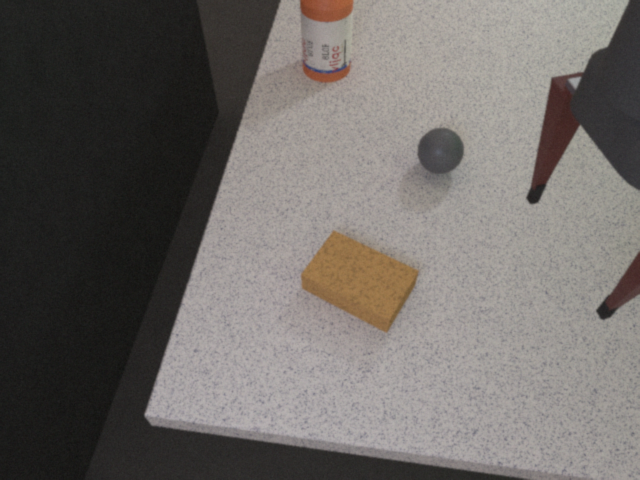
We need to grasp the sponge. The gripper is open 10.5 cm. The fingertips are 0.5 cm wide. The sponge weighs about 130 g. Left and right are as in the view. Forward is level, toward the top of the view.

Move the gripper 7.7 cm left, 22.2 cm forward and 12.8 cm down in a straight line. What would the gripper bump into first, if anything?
The ball
